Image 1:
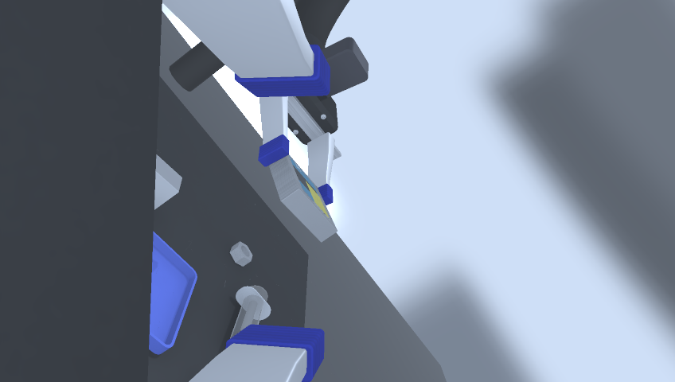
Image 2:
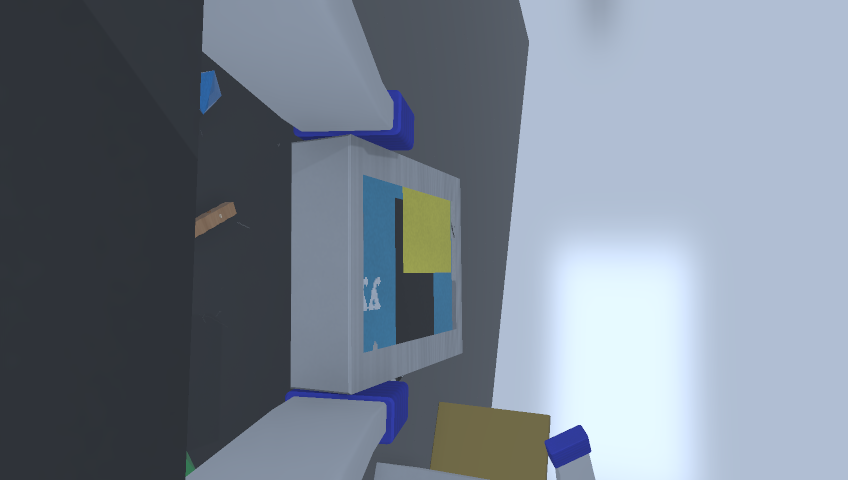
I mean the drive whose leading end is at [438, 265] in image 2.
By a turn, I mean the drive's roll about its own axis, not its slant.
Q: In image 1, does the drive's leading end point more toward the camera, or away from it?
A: Toward
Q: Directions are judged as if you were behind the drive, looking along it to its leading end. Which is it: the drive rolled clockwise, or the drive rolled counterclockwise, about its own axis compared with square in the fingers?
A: Counterclockwise
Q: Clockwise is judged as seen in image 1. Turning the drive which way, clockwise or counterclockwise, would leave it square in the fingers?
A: Counterclockwise
